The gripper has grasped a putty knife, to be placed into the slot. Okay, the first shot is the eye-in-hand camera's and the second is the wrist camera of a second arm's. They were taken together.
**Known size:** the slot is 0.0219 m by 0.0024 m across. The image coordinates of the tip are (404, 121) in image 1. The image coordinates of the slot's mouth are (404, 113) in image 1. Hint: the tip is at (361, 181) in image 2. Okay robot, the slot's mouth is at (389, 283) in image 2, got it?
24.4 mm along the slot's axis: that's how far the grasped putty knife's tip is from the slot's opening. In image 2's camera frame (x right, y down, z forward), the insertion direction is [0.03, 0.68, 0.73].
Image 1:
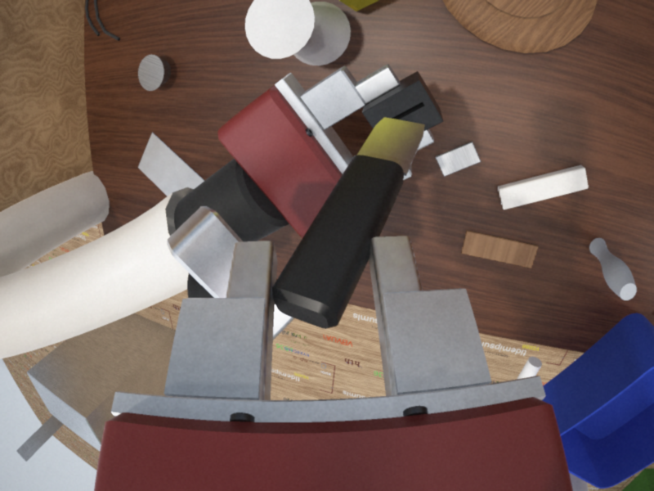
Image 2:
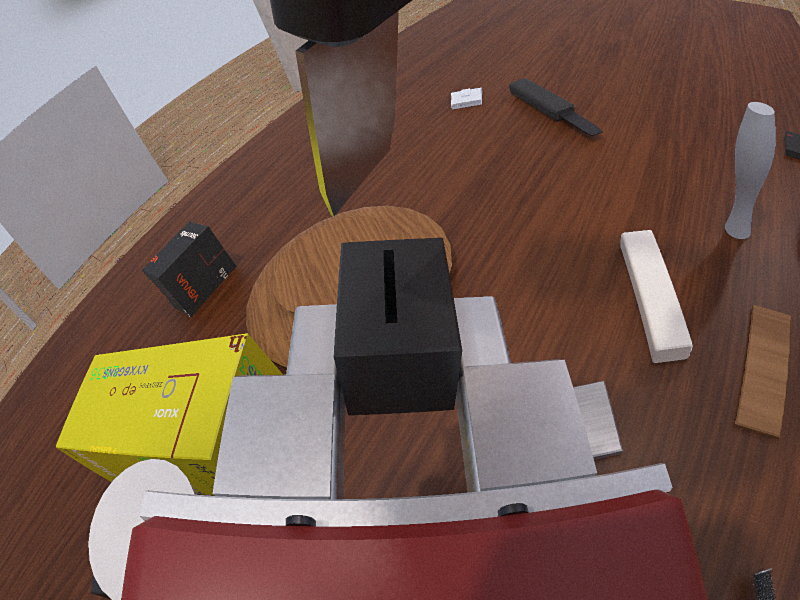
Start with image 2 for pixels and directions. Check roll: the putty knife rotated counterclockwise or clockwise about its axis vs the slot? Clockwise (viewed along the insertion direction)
Clockwise
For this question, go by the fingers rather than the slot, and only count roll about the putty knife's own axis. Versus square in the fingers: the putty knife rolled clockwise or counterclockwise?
Counterclockwise
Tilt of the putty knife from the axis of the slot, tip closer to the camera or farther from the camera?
Farther
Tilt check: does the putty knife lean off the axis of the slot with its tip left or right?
Left
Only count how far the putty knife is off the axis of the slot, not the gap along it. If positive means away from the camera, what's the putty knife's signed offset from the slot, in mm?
+2.5 mm
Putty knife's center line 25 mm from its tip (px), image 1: (387, 153)
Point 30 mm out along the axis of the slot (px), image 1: (404, 135)
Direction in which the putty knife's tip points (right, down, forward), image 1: [0.41, -0.73, 0.55]
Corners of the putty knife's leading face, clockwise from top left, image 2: (386, 149), (389, 151), (334, 216), (331, 214)
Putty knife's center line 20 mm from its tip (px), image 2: (356, 97)
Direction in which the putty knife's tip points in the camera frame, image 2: [-0.03, 0.41, 0.91]
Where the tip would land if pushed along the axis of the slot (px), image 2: (370, 277)
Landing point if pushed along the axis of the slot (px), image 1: (404, 105)
